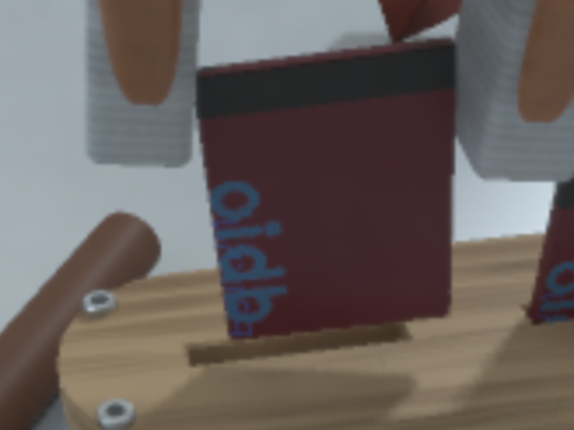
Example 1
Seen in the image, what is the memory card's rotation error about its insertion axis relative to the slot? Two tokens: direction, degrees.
clockwise 8.0
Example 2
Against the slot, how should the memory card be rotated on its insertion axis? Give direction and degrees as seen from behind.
Anticlockwise 8.0°
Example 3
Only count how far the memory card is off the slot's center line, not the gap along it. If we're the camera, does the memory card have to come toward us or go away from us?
away from us
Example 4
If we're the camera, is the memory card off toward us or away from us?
toward us
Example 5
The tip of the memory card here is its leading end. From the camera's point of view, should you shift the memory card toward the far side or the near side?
The far side
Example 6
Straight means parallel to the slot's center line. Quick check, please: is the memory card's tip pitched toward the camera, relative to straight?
No
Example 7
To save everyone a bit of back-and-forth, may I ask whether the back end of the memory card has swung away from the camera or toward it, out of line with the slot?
Toward
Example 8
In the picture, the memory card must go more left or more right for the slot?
More left
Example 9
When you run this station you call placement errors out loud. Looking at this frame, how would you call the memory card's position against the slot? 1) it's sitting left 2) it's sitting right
2
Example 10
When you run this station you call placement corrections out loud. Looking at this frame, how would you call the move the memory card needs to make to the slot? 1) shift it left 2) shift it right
1
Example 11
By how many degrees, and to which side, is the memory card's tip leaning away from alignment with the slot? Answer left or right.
6.0 degrees, right
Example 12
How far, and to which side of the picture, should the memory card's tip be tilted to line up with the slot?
6.0° to the left
